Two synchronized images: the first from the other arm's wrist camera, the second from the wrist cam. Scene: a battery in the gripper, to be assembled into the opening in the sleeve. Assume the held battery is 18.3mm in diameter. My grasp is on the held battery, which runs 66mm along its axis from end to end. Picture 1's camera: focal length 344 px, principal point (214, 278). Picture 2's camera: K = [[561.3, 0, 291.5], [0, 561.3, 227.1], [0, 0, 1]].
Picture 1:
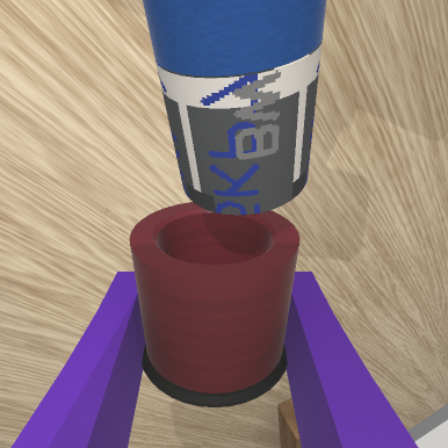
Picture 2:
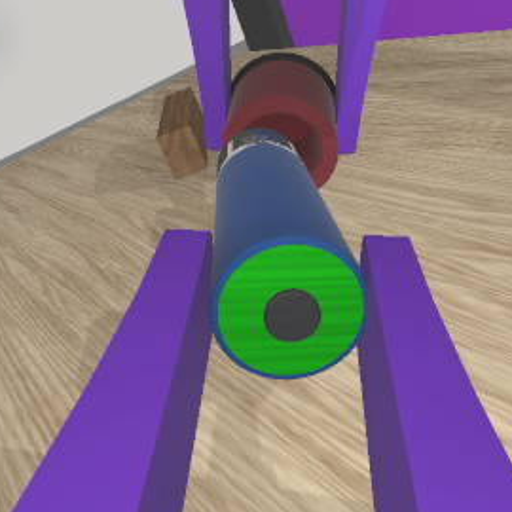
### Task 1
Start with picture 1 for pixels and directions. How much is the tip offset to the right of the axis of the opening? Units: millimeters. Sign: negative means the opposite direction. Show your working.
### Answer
Tip at (244, 177), opening at (214, 232)
Gap along the axis ≈ 9.3 mm
Pushed straight in, it lands at (241, 233)
Its miss has a component of 26.6 px to the right
Scale that way ≈ 6.1 px/mm
Offset = 26.6 / 6.1 = 4.4 mm
Answer: +4.4
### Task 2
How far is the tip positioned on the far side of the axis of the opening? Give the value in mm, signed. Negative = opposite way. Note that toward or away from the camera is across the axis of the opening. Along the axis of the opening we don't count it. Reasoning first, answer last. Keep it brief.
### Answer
Picture 1: tip at (244, 177), opening at (214, 232)
Picture 2: tip at (259, 169), opening at (280, 152)
Let g be the gap along the axis, d the offset away from picture 1's camera, and s the offset to the right in picture 1
s ≈ 4.4 mm
In picture 1 it looks 8.1 mm out along the axis: 0.89 g + 0.45 d - 0.02 s = 8.1
In picture 2 it looks 4.0 mm out along the axis: 0.47 g + 0.88 d - 0.01 s = 4.0
Solving: g = 9.4 mm, d = -0.4 mm
Answer: -0.4
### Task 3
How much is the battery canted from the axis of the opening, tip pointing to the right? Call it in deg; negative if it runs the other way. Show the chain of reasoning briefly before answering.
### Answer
Tip at (244, 177)
10 mm back along its center line: (240, 108)
If it were straight, that would be at (247, 101)
The difference has a component of 7.9 px to the left
At about 7.78 px/mm, that's 7.9 / 7.78 = 1.0 mm
Its tail end leans asin(1.0 / 10) = 6° that way, so its tip points to the right
Answer: +6
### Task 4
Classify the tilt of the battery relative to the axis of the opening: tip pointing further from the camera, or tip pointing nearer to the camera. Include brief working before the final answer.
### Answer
If it were straight, the battery would be seen about 72° from end-on
It's seen about 56° from end-on
Its tail end leans 72 - 56 = 16° nearer to the camera, so its tip points further from the camera
Answer: Further
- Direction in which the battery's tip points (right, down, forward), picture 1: [0.11, 0.64, 0.76]
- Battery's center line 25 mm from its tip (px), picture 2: (267, 203)
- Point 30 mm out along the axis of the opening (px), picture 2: (275, 226)
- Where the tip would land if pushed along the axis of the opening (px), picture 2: (261, 149)
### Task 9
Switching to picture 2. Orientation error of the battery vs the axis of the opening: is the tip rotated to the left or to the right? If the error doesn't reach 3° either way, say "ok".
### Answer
Left
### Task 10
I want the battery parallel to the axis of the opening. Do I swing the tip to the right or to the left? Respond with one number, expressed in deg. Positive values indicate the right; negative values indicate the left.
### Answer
+5
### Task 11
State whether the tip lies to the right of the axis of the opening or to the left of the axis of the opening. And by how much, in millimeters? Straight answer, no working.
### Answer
4.4 mm left
